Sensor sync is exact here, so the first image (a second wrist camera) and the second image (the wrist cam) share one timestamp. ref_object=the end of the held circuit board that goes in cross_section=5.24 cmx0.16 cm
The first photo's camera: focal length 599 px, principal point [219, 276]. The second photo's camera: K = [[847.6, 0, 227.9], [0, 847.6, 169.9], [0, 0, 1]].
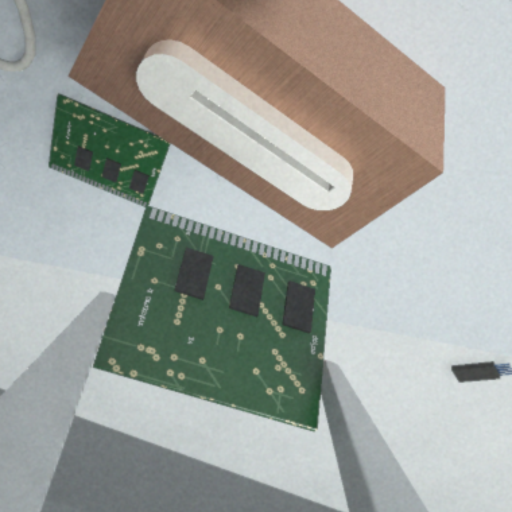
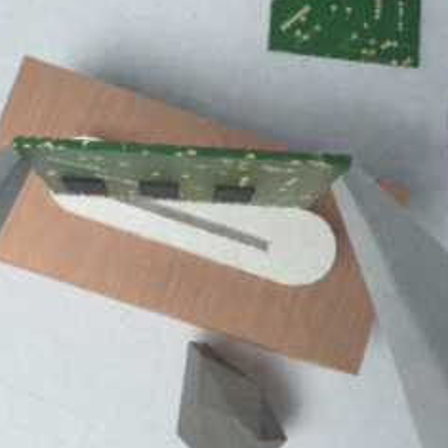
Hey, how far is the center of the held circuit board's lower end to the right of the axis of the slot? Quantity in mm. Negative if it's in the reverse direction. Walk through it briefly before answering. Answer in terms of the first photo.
Leading end at [240, 237], slot at [265, 144]
Gap along the axis ≈ 41.1 mm
Pushed straight in, it lands at [269, 139]
Its miss has a component of 2.8 px to the right
Scale that way ≈ 3.24 px/mm
Offset = 2.8 / 3.24 = 0.9 mm
So: 0.9
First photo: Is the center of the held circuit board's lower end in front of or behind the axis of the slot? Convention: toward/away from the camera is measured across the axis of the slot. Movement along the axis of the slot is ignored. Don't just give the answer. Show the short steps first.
Leading end at [240, 237], slot at [265, 144]
Gap along the axis ≈ 41.1 mm
Pushed straight in, it lands at [269, 139]
Its miss has a component of 5.3 px toward the viewer
Scale that way ≈ 2.54 px/mm
Offset = 5.3 / 2.54 = 2.1 mm
So: in front
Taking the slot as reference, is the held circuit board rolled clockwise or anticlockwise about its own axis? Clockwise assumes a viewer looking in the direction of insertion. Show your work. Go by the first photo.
Across its leading end, its midline runs from [148, 206] to [328, 266]
Matched to the slot, that would run from [156, 191] to [315, 278]
So it's rolled about 15° anticlockwise
So: anticlockwise
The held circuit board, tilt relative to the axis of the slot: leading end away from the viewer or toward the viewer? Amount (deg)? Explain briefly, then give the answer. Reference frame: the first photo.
If it were straight, the held circuit board would be seen about 50° from end-on
It's seen about 51° from end-on
Its tail end leans 51 - 50 = 1° away from the viewer, so its leading end points toward the viewer
So: toward, 1°
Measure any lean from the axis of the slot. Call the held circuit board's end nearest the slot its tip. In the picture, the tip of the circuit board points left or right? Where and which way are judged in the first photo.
left
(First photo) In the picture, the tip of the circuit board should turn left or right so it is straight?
right
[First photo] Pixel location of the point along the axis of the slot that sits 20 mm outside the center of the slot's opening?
[251, 188]
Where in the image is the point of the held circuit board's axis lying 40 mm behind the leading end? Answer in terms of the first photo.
[213, 370]
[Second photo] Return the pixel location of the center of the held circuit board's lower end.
[181, 198]
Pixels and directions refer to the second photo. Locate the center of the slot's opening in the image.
[171, 212]
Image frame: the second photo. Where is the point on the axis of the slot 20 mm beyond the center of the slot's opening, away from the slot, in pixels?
[177, 201]
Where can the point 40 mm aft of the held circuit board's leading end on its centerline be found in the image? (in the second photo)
[183, 159]
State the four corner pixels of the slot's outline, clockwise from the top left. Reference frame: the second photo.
[73, 173], [271, 240], [268, 251], [69, 183]
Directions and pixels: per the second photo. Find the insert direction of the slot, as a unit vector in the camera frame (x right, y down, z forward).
[-0.13, 0.17, 0.98]
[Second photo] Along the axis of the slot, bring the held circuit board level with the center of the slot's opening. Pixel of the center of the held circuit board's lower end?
[168, 220]
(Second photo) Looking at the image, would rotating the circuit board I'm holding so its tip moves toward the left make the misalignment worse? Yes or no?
No
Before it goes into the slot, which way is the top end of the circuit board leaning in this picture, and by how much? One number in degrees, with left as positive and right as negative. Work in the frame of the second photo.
4°
